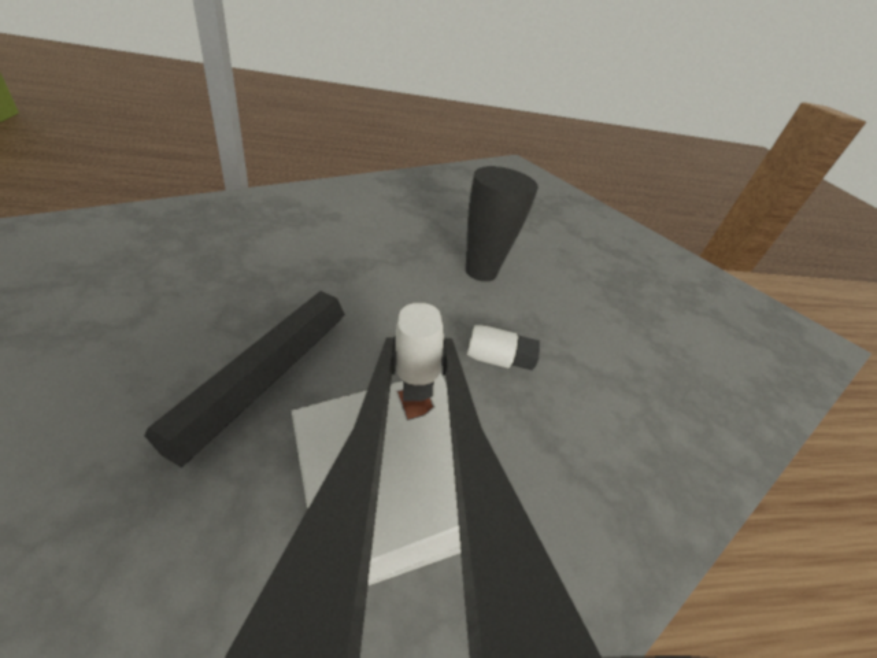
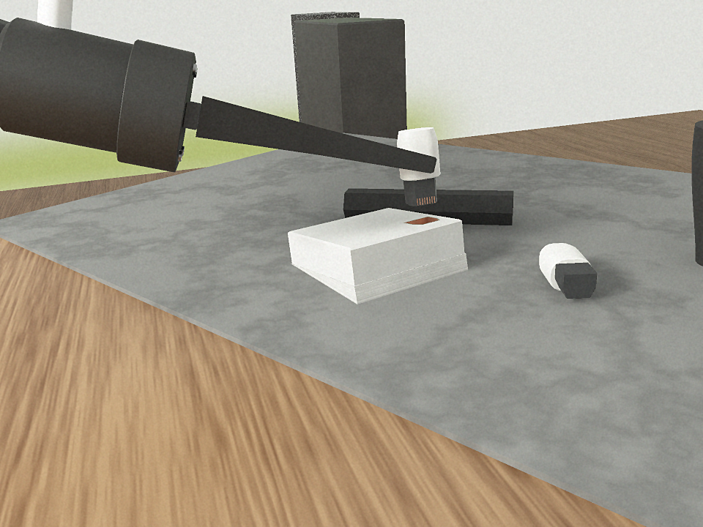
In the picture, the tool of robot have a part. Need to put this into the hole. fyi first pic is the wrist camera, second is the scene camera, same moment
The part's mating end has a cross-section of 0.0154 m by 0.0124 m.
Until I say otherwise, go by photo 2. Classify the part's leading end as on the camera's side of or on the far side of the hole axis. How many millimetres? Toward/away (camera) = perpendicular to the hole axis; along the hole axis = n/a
Camera's side, 1 mm
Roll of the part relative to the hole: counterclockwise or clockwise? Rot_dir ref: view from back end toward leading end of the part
Clockwise
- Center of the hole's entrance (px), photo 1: (416, 401)
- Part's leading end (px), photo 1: (418, 386)
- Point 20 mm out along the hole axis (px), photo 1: (416, 371)
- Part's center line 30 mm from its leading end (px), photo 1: (419, 336)
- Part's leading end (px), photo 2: (422, 203)
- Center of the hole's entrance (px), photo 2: (423, 221)
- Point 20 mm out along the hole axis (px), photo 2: (419, 184)
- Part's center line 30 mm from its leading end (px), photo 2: (417, 146)
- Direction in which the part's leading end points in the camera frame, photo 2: [0.12, 0.96, 0.26]
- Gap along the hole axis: 10 mm
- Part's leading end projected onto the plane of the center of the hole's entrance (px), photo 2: (424, 221)
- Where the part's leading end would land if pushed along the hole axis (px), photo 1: (418, 400)
